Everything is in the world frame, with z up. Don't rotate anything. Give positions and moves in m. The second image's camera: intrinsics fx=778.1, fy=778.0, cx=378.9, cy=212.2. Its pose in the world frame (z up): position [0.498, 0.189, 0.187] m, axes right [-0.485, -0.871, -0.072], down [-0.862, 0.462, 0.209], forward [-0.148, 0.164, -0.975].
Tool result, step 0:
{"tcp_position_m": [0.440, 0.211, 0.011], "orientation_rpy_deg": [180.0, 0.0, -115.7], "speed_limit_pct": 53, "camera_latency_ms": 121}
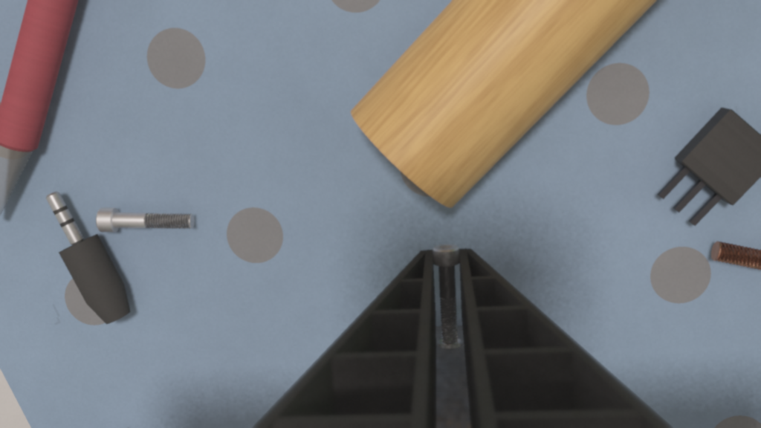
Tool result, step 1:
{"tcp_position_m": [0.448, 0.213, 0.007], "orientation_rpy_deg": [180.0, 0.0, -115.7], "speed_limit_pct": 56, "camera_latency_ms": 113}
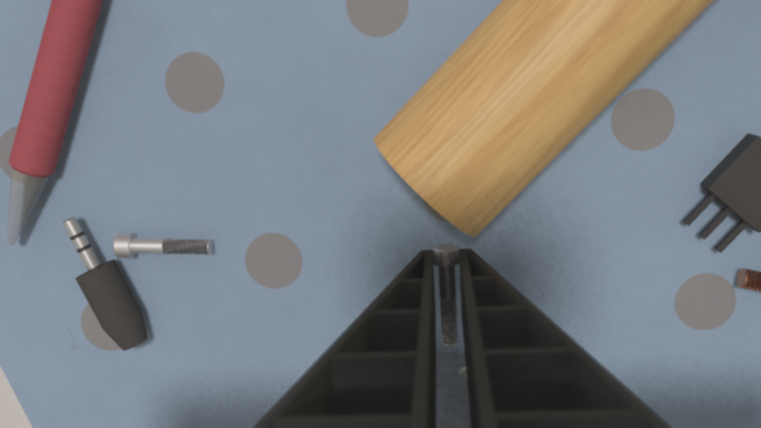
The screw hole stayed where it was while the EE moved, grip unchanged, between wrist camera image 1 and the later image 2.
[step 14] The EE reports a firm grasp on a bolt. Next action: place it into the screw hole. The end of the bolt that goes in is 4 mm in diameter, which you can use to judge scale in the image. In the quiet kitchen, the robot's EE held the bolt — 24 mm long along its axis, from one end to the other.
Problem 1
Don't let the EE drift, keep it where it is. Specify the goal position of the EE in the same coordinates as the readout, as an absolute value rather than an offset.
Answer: [0.448, 0.213, 0.007]
